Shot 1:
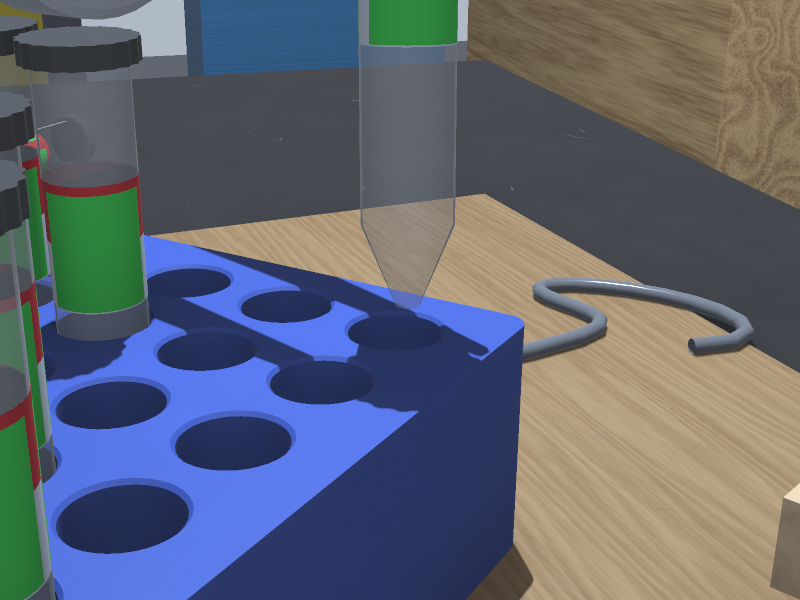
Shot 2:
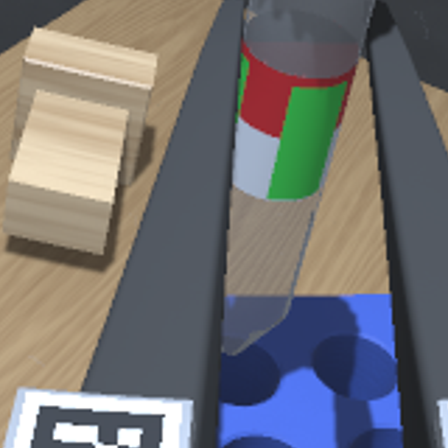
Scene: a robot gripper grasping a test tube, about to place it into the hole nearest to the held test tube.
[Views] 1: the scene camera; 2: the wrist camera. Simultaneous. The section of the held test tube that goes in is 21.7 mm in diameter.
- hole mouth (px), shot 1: (395, 329)
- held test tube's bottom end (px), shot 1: (407, 305)
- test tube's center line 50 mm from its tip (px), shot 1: (407, 89)
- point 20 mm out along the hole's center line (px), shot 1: (396, 249)
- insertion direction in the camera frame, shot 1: [-0.01, 0.93, 0.37]
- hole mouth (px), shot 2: (235, 368)
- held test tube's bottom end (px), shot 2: (230, 346)
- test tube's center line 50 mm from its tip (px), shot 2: (265, 199)
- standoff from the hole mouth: 5.9 mm
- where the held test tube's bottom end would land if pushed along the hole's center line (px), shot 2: (225, 361)
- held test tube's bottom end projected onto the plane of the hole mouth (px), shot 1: (407, 328)
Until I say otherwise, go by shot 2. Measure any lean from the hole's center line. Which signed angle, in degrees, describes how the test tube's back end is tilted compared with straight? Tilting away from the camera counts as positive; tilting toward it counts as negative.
-5°
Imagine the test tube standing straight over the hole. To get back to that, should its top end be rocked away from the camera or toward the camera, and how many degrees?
Away from the camera, 5 degrees.
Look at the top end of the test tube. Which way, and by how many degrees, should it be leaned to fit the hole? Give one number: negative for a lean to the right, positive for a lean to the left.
-3°
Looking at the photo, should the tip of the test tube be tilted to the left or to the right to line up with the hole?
To the left.
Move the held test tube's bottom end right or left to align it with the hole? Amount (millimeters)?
right, 2.6 mm
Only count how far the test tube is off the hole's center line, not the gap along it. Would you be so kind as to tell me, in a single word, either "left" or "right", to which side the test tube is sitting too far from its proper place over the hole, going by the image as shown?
left
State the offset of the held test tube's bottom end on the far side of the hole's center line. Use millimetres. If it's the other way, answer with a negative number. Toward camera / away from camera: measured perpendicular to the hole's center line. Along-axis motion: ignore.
1.1
